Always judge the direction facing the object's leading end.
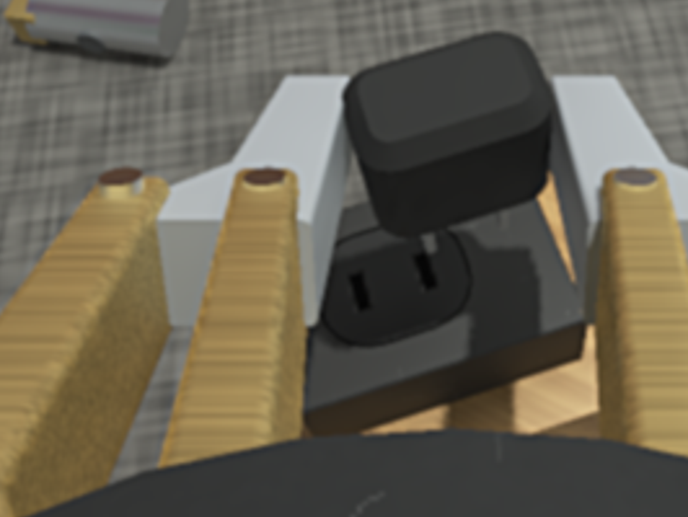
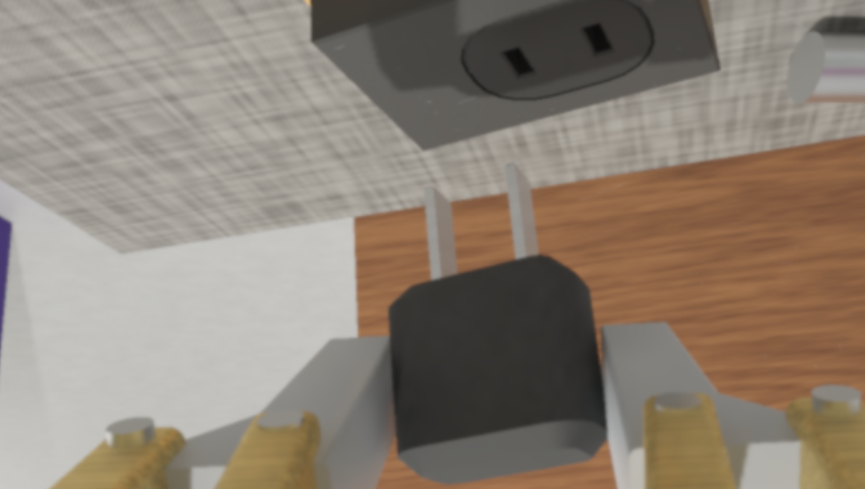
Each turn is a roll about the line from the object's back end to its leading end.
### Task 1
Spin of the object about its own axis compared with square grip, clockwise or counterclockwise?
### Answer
Clockwise
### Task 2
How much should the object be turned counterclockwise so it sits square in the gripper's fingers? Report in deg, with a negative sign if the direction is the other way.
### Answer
+17.3
